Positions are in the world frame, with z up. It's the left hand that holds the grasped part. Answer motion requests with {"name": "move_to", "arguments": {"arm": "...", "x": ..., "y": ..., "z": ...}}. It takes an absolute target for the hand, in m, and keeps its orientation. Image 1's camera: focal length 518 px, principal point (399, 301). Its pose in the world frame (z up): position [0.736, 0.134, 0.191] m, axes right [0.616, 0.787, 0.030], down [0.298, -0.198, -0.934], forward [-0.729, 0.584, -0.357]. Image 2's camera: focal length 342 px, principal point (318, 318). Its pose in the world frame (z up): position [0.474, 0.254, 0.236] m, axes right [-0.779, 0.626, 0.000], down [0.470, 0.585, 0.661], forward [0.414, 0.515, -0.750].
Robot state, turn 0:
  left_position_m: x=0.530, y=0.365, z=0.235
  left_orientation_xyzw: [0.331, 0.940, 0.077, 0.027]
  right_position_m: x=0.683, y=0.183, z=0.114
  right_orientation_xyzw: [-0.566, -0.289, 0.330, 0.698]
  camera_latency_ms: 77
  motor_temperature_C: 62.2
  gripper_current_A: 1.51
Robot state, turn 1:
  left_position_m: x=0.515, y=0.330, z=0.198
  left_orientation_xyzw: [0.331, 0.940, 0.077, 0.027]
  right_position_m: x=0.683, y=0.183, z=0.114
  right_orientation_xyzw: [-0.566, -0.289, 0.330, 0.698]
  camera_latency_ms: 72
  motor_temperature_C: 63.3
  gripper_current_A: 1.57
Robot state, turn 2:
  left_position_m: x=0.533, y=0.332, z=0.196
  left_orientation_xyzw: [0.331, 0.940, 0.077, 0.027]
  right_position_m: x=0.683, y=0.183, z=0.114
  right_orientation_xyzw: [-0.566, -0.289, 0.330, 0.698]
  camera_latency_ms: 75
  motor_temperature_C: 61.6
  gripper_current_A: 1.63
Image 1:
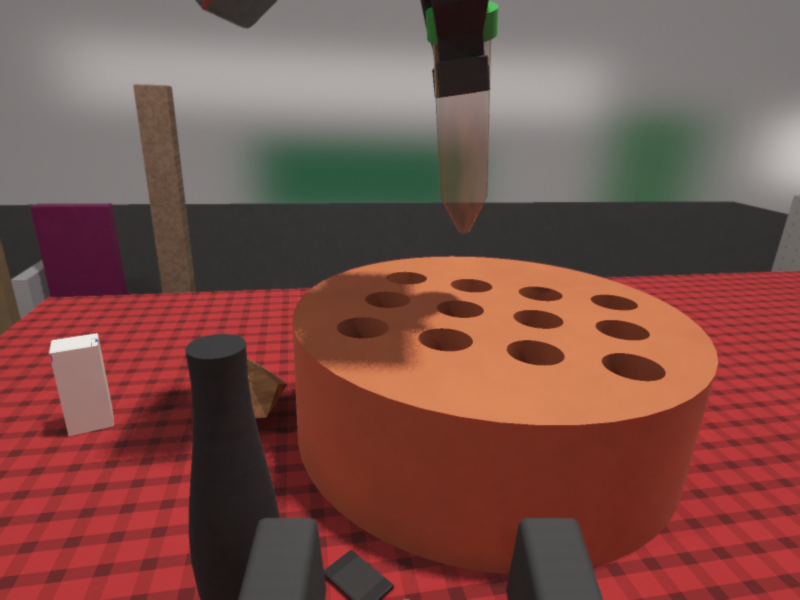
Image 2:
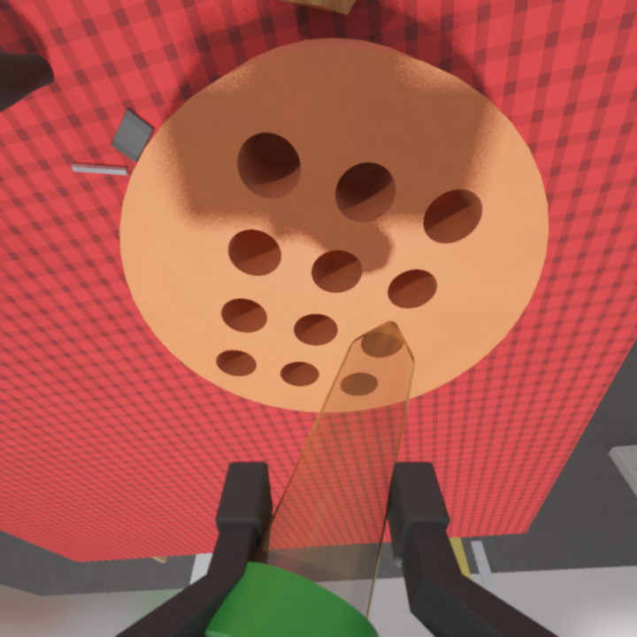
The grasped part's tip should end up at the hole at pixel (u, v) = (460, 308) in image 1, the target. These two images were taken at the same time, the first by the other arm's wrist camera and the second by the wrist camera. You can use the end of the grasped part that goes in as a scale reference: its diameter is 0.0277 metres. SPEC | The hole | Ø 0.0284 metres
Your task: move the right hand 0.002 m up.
{"name": "move_to", "arguments": {"arm": "right", "x": 0.683, "y": 0.183, "z": 0.116}}
